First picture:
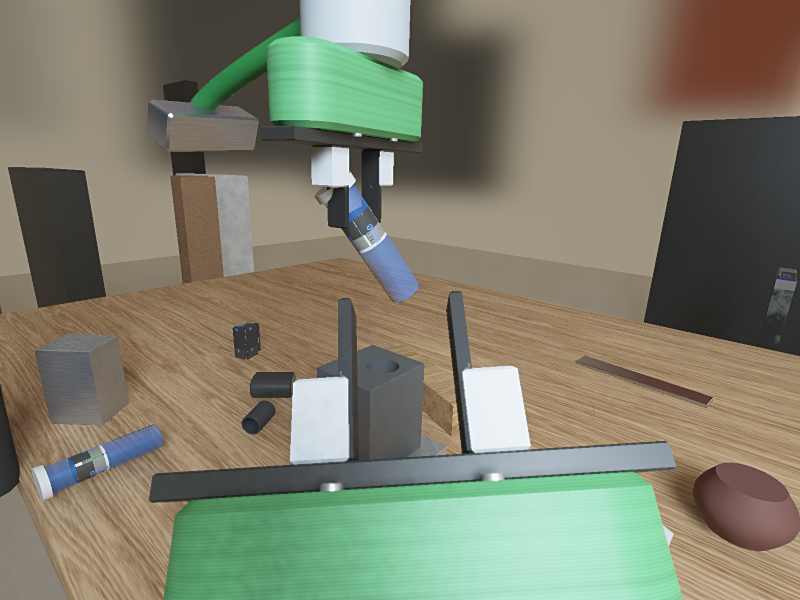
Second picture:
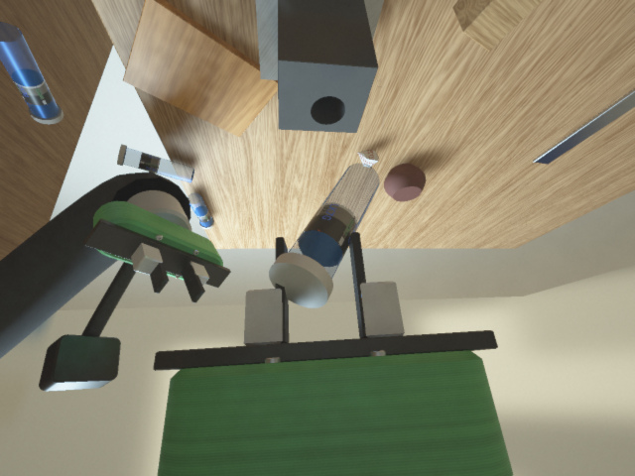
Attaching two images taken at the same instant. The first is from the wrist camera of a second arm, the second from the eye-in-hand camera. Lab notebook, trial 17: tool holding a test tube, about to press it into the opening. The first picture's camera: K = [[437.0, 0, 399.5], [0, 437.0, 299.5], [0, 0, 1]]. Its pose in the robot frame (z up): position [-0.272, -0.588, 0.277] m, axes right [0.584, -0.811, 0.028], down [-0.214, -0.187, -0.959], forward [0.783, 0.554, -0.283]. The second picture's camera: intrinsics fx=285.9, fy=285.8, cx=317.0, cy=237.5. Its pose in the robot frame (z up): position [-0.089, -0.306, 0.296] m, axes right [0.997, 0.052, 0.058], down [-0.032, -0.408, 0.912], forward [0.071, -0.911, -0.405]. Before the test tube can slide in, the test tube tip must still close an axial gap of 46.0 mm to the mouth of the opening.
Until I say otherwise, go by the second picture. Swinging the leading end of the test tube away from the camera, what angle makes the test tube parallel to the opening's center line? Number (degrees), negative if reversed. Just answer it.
-27
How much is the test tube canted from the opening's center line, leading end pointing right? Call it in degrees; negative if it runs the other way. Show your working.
Leading end at (362, 178)
50 mm back along its center line: (328, 235)
If it were straight, that would be at (374, 264)
The difference has a component of 41.5 px left
At about 2.18 px/mm, that's 41.5 / 2.18 = 19.0 mm
Its back end leans asin(19.0 / 50) = 22° that way, so its leading end points right
Answer: 22
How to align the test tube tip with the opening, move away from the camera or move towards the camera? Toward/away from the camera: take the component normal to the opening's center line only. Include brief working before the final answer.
The second picture: leading end at (362, 178), opening at (328, 111)
The first picture: leading end at (405, 293), opening at (382, 366)
Let g be the gap along the axis, d the offset away from the second picture's camera, and s the offset to the right in the second picture
s ≈ 14.5 mm
In the second picture it looks 36.6 mm out along the axis: 0.67 g + 0.74 d - 0.04 s = 36.6
In the first picture it looks 45.8 mm out along the axis: 0.91 g - 0.18 d + 0.39 s = 45.8
Solving: g = 45.8 mm, d = 8.7 mm
Answer: towards
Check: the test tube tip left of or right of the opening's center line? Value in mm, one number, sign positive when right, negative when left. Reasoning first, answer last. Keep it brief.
Leading end at (362, 178), opening at (328, 111)
Gap along the axis ≈ 46.0 mm
Pushed straight in, it lands at (353, 117)
Its miss has a component of 24.0 px right
Scale that way ≈ 1.65 px/mm
Offset = 24.0 / 1.65 = 14.5 mm
Answer: 14.5
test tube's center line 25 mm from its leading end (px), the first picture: (384, 262)
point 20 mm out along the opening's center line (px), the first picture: (383, 336)
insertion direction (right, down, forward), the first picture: [-0.03, 0.96, 0.28]
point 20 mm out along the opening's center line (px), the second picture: (330, 136)
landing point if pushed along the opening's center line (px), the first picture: (403, 359)
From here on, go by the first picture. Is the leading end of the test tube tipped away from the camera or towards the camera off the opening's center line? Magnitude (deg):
13° away
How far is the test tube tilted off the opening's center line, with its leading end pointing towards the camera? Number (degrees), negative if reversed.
-13
